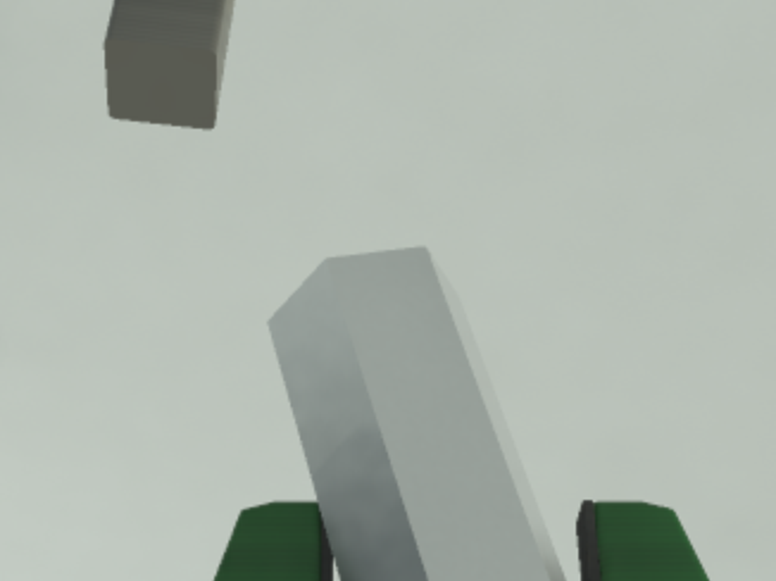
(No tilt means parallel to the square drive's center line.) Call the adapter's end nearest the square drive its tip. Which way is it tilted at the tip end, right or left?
left
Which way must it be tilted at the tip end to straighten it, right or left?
right
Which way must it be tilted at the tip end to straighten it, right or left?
right
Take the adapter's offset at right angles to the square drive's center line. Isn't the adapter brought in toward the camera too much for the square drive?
No
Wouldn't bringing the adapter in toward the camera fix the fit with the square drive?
Yes
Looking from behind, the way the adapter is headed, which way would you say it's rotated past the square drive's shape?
Clockwise.
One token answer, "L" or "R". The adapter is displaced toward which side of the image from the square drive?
R
